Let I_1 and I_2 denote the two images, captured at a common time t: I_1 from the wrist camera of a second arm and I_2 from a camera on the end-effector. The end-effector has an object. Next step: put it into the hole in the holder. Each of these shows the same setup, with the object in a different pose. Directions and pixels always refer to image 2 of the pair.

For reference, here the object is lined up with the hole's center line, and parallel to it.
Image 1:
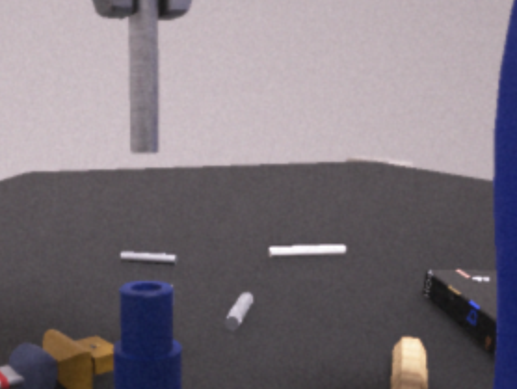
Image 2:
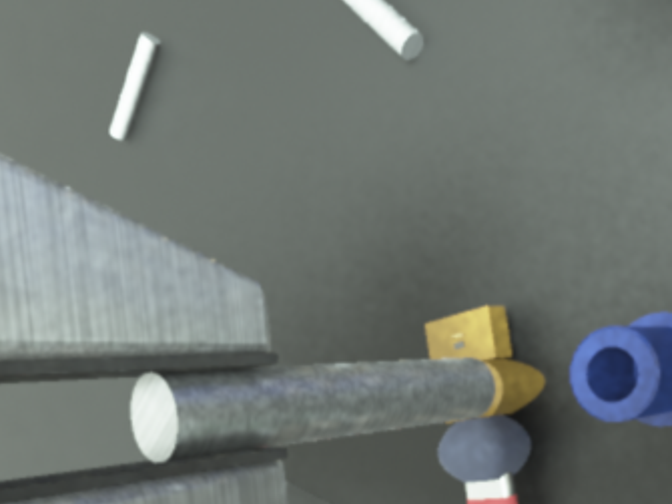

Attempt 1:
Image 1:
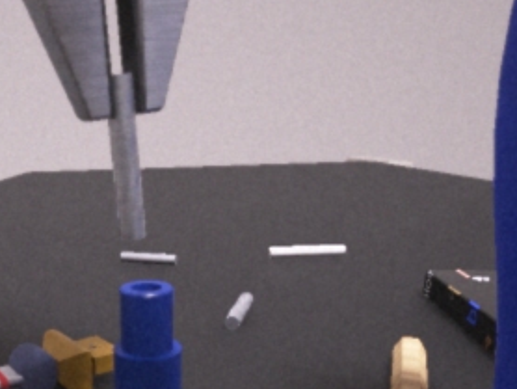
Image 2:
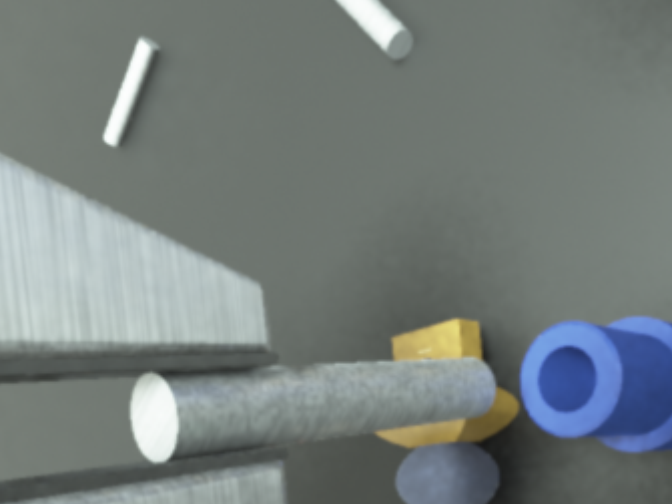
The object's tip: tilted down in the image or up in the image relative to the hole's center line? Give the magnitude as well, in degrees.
up, 5.3°

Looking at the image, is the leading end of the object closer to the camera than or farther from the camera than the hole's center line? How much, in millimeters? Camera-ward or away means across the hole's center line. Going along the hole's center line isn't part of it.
farther, 4.1 mm
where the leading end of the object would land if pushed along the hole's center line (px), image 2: (534, 391)
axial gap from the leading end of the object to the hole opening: 11.7 mm

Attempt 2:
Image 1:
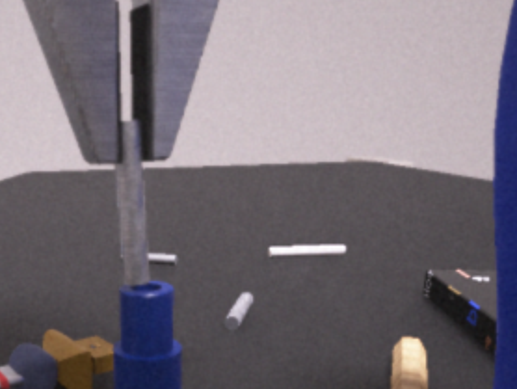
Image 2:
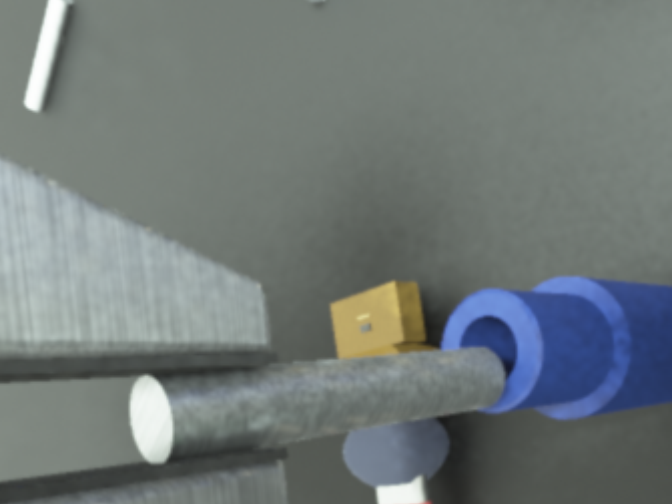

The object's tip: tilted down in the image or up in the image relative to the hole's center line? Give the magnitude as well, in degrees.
up, 1.9°

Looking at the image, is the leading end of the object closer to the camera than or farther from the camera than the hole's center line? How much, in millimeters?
closer, 0.2 mm
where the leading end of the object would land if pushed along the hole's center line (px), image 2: (490, 376)
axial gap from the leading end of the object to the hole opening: 1.7 mm

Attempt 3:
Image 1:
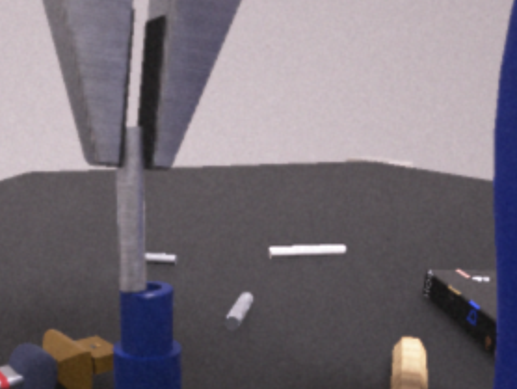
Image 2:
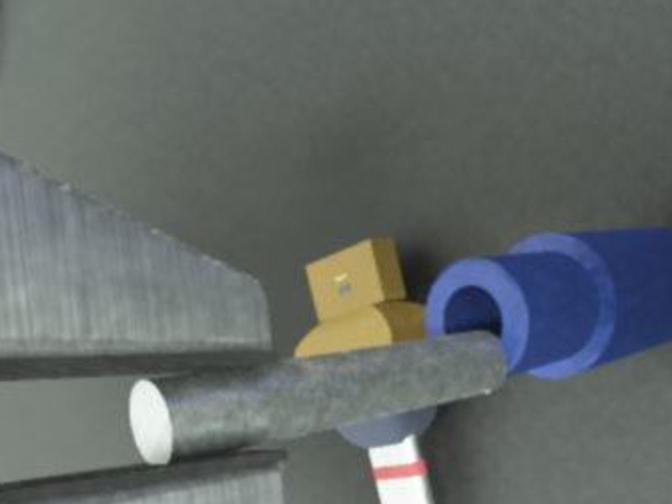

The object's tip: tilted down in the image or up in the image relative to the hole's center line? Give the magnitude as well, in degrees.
down, 2.5°

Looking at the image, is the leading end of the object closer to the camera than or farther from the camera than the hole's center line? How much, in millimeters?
closer, 0.6 mm
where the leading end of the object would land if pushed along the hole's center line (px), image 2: (485, 361)
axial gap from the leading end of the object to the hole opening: 0.4 mm

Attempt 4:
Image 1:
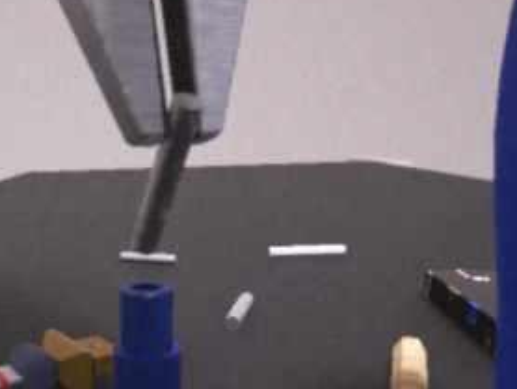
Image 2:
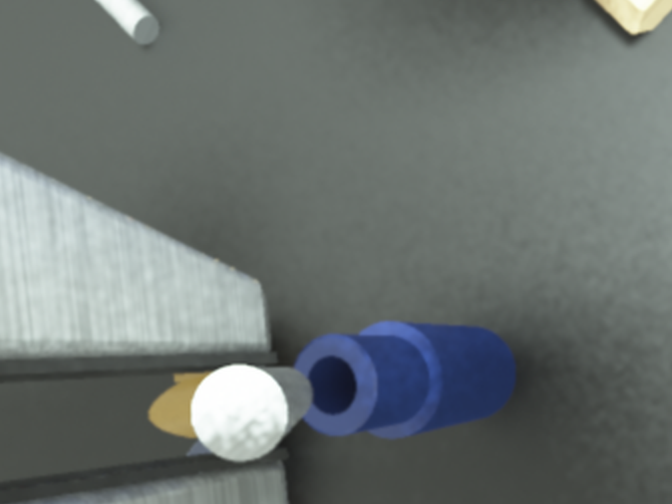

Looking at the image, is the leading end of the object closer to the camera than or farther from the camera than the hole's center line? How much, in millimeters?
0.0 mm
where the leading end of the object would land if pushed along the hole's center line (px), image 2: (332, 390)
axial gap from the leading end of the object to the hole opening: 10.1 mm

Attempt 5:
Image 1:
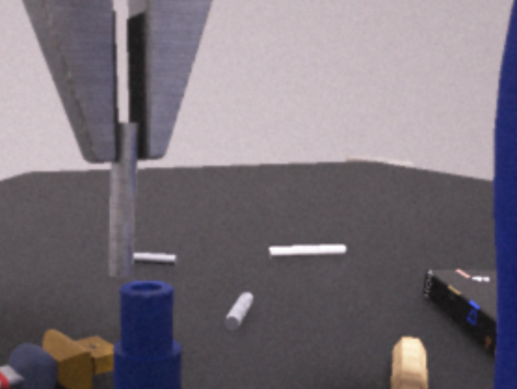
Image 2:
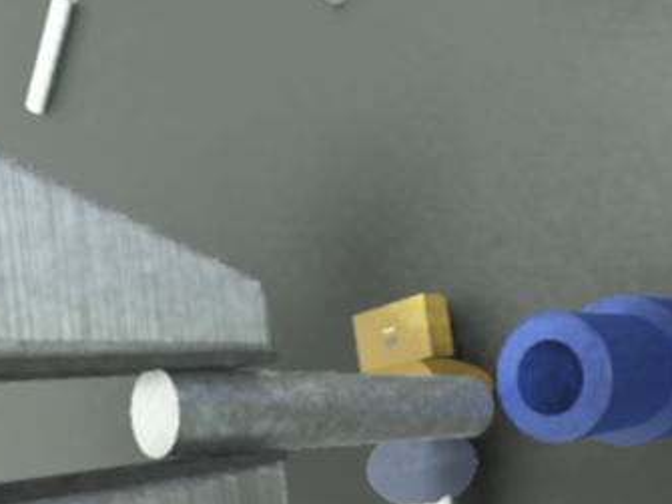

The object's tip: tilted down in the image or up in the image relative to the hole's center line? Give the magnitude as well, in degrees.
down, 3.6°

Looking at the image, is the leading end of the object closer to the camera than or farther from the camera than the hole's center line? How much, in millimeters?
farther, 9.0 mm
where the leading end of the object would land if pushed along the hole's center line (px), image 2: (477, 405)
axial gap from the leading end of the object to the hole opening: 1.6 mm
